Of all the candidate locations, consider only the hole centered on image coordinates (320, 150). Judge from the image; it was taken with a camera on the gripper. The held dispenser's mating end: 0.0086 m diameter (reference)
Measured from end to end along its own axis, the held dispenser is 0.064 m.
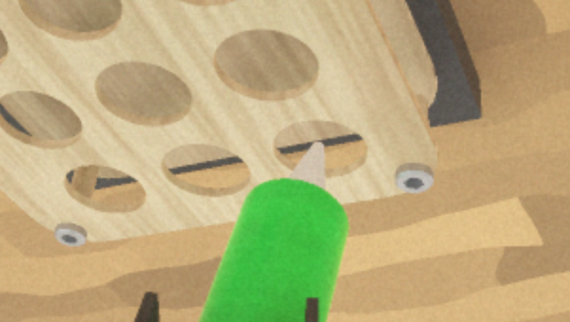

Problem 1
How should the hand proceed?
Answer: Tilt the held dispenser's rear end 8° right and 14° away from the camera, pivoting on its tip. Move the held dispenser 10 mm away from the camera. Then push it straight in.
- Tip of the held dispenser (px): (318, 146)
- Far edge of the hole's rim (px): (317, 177)
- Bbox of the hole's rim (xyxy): [272, 120, 367, 177]
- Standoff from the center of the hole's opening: 7 mm
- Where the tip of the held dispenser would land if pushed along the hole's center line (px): (321, 112)
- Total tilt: 16°
